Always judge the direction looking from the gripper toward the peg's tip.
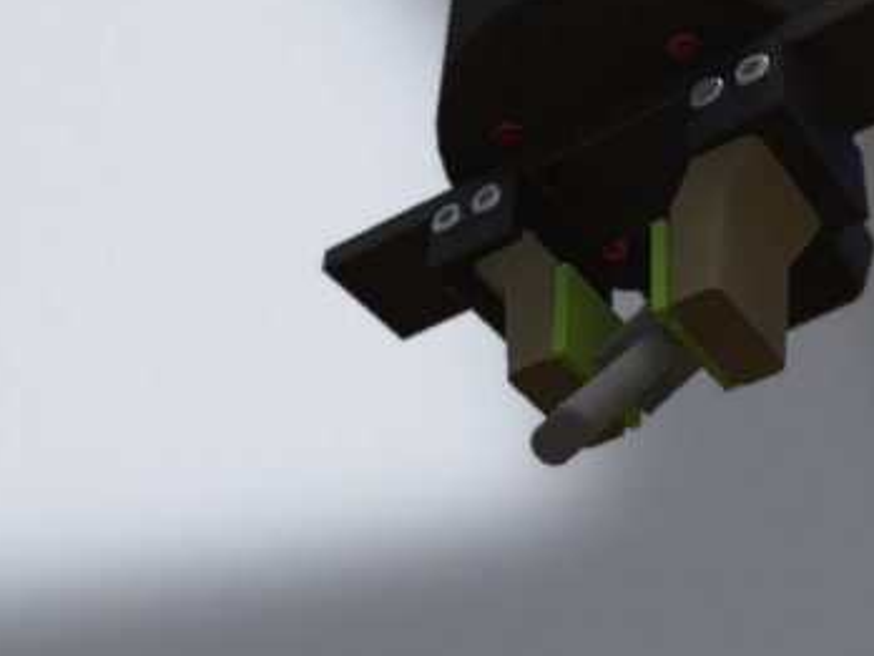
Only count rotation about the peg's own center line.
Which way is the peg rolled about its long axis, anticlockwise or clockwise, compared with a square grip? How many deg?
clockwise, 19°
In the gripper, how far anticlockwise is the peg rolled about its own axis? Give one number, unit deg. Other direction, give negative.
-19
